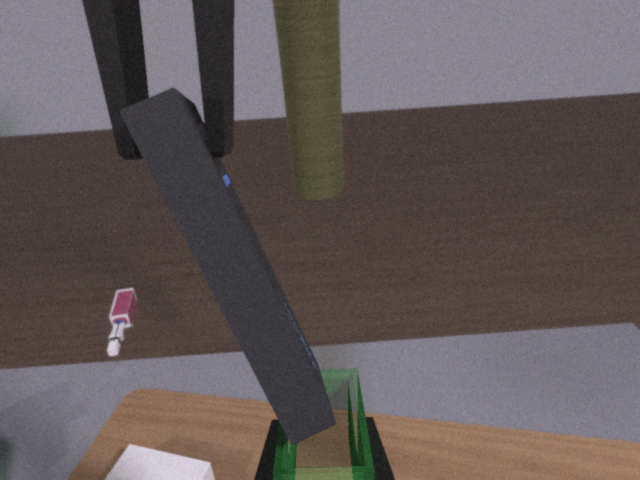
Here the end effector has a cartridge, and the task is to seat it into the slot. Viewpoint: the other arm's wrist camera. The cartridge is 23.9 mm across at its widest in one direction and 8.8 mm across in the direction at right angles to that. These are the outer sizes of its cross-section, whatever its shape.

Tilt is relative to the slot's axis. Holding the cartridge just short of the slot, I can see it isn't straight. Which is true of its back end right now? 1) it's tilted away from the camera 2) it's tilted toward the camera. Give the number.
1
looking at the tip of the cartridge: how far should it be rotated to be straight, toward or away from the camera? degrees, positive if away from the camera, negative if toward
+2°
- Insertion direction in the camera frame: [0.02, 0.96, 0.28]
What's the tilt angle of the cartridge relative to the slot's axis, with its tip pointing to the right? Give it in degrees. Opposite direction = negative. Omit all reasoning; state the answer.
22
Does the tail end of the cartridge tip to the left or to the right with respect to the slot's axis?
Left
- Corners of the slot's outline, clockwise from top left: [294, 375], [347, 374], [358, 461], [287, 463]
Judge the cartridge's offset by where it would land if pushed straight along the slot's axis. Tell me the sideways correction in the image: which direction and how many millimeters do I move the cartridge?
Right, 3 mm
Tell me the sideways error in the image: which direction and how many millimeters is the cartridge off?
Left, 3 mm
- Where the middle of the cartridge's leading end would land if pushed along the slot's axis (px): [307, 411]
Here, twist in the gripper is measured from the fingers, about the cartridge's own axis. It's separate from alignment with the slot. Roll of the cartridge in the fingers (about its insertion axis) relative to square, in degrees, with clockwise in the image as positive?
-8°
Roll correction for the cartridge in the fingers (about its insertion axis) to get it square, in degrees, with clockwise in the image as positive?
8°
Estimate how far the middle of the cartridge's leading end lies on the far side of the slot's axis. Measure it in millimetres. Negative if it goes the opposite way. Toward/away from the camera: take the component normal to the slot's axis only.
1
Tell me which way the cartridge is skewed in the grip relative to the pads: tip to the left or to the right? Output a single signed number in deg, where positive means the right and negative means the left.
22
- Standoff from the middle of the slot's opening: 3 mm
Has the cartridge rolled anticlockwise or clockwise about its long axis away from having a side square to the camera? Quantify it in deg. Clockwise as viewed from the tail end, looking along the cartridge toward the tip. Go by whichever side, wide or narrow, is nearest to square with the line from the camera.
Clockwise, 7 degrees
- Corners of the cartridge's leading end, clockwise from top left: [283, 380], [318, 364], [336, 424], [291, 446]
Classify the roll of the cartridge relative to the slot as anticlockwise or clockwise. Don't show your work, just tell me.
Anticlockwise
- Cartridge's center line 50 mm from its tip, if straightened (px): [297, 150]
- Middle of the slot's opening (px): [322, 412]
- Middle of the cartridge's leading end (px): [306, 400]
